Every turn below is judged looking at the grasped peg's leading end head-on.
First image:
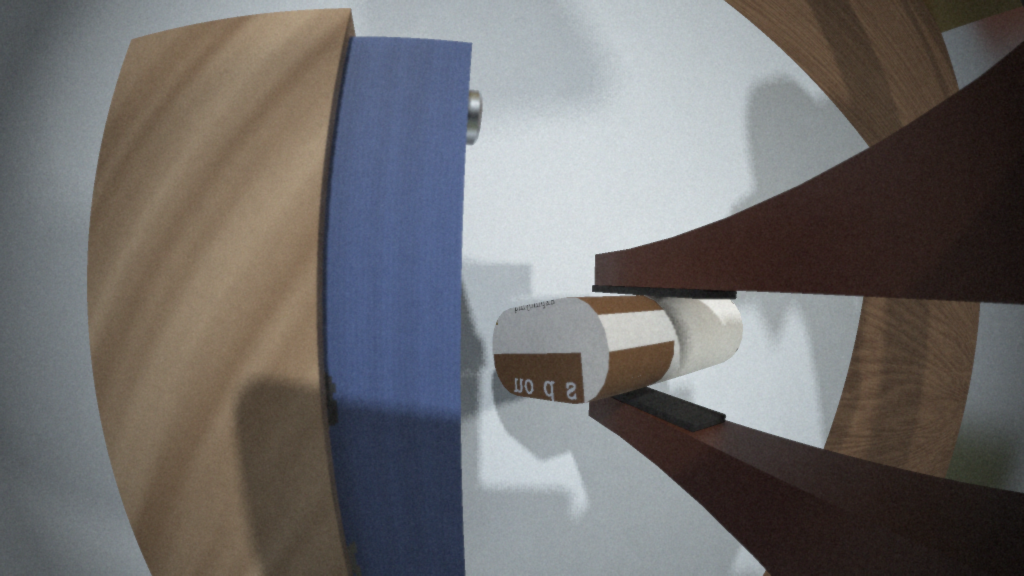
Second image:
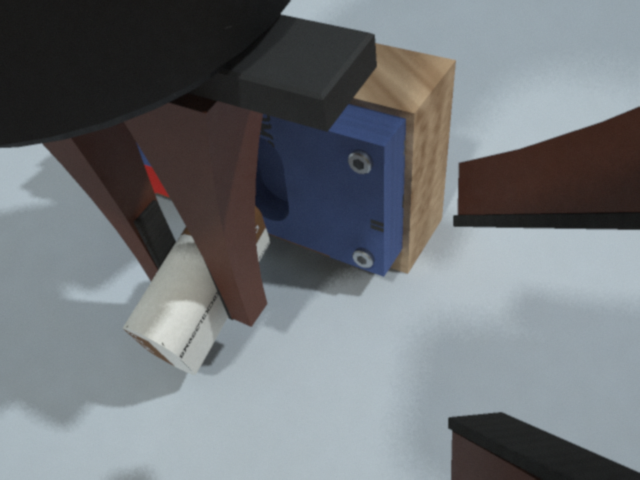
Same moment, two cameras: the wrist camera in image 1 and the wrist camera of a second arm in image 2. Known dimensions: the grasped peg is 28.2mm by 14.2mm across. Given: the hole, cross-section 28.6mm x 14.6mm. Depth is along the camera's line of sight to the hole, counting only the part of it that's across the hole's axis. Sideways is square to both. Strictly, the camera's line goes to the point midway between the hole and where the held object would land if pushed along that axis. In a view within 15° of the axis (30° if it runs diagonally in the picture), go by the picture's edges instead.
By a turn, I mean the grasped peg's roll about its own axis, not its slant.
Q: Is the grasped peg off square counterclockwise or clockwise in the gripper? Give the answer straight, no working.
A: counterclockwise
